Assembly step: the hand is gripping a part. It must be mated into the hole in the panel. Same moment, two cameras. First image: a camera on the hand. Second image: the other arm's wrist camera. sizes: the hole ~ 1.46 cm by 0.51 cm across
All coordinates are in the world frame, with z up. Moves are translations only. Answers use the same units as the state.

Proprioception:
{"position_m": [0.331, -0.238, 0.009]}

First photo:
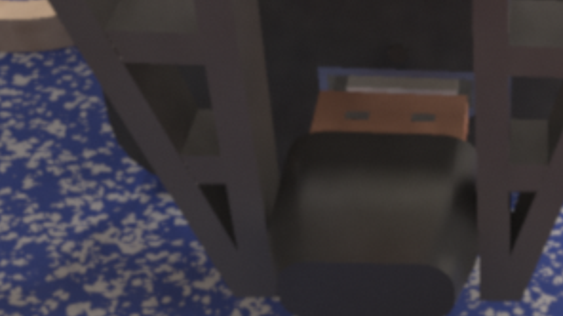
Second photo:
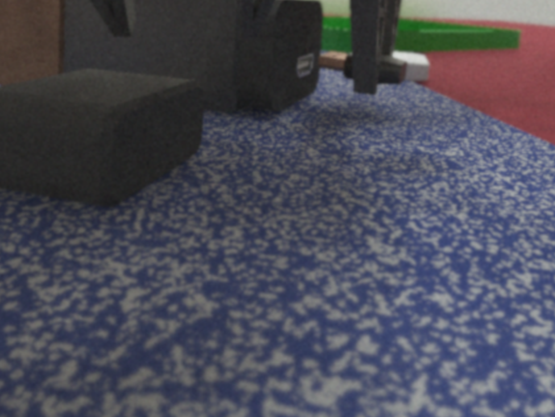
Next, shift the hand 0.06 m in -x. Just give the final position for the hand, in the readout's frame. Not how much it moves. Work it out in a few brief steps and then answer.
Now at [0.331, -0.238, 0.009]
Move by [-0.060, 0.000, 0.000]
x: 0.331 - 0.060 = 0.271
y: -0.238 + 0.000 = -0.238
z: 0.009 + 0.000 = 0.009
Final answer: [0.271, -0.238, 0.009]
